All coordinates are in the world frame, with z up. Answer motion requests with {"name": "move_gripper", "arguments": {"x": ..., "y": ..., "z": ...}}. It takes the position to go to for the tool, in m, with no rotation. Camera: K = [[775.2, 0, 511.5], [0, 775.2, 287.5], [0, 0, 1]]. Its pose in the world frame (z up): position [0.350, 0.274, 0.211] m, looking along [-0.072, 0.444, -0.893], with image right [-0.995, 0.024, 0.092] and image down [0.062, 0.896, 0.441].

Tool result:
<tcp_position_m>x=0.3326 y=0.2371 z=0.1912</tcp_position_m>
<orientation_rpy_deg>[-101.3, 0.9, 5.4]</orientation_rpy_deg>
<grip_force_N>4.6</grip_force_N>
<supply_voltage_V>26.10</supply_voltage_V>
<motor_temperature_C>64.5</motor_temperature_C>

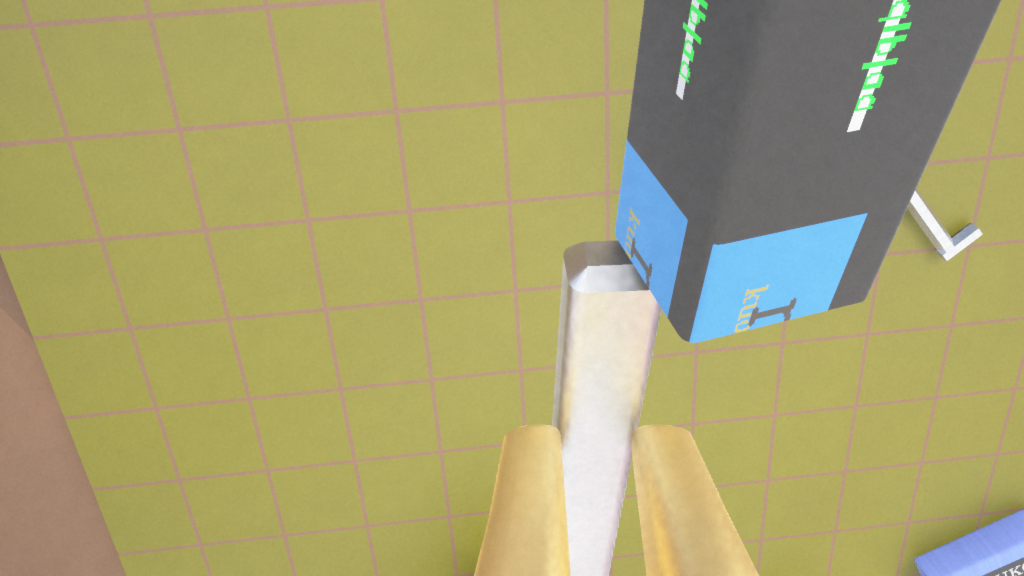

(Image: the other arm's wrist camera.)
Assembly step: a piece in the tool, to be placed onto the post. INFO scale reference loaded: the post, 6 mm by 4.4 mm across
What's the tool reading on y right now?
0.2371 m
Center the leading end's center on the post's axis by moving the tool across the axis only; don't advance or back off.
{"name": "move_gripper", "arguments": {"x": 0.3392, "y": 0.2365, "z": 0.1893}}
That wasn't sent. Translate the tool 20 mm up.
{"name": "move_gripper", "arguments": {"x": 0.3326, "y": 0.2371, "z": 0.2112}}
